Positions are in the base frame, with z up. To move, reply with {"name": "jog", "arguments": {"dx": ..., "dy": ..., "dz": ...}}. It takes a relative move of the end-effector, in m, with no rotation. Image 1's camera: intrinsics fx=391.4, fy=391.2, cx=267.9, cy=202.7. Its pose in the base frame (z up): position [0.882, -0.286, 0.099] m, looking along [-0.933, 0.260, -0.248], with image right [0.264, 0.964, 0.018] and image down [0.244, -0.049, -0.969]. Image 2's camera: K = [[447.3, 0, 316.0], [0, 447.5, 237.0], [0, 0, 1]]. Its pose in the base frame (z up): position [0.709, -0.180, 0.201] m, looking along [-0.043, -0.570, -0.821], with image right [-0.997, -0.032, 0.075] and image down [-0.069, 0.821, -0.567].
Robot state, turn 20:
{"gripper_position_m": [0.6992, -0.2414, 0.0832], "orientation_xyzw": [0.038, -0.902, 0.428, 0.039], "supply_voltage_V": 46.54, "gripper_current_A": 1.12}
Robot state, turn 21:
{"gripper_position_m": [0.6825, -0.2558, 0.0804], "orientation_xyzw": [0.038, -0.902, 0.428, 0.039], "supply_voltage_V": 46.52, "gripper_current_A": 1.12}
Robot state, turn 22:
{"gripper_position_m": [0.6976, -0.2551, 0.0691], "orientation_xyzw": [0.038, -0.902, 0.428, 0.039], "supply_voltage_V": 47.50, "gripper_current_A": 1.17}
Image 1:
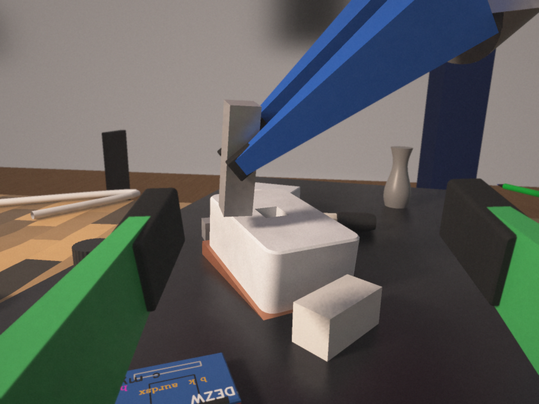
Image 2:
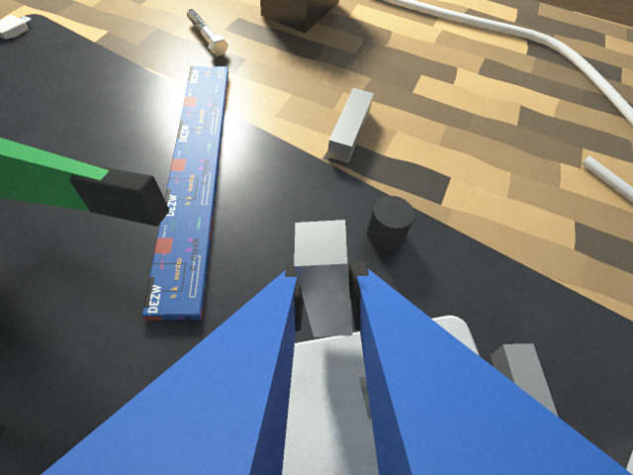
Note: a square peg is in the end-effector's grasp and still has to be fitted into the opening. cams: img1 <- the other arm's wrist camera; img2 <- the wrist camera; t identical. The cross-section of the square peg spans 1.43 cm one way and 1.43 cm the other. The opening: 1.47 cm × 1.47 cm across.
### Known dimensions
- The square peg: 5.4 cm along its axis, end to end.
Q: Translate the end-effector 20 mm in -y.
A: {"name": "jog", "arguments": {"dx": 0.0000, "dy": -0.0200, "dz": 0.0000}}
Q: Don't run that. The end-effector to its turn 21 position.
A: {"name": "jog", "arguments": {"dx": -0.0151, "dy": -0.0007, "dz": 0.0113}}
